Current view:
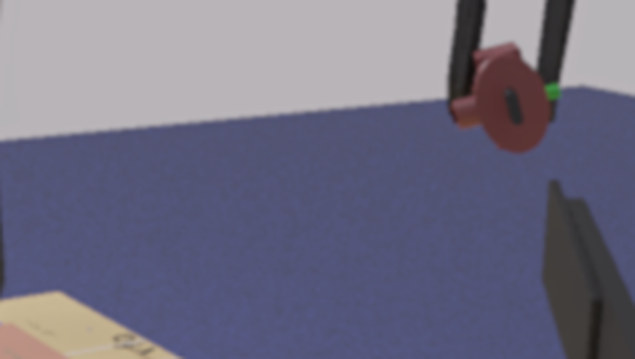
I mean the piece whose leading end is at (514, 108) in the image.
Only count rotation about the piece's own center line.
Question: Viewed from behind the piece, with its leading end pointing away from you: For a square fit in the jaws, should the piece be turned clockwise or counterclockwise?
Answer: Counterclockwise
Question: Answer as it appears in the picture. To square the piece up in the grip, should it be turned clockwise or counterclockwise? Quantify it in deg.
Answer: Clockwise, 18 deg
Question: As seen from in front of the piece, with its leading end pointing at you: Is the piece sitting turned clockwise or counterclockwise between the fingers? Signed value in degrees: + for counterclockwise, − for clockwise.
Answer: 18
